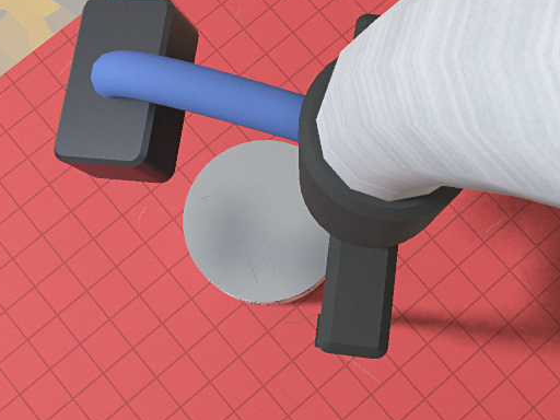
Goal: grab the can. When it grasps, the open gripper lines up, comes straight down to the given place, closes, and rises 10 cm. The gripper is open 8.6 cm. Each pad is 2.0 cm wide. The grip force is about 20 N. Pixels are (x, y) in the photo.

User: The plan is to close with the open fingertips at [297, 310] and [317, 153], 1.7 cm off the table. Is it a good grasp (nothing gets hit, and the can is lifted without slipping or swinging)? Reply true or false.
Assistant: true
